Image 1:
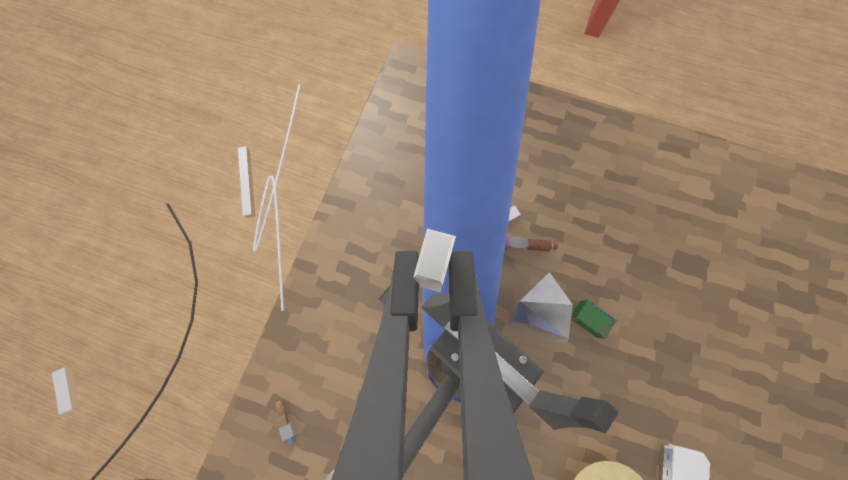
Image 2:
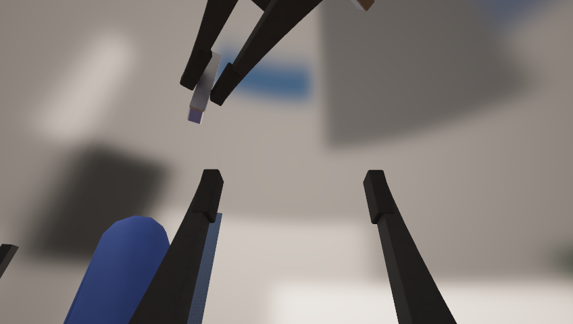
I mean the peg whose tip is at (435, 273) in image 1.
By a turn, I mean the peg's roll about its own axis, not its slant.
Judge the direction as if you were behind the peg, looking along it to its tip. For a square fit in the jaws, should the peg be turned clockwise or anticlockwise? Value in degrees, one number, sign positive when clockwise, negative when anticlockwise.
-15
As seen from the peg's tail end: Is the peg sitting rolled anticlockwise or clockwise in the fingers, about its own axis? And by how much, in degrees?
Clockwise, 15°
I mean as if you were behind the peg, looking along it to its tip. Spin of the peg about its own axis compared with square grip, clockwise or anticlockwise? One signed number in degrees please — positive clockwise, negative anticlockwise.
15
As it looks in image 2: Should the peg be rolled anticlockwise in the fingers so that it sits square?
No
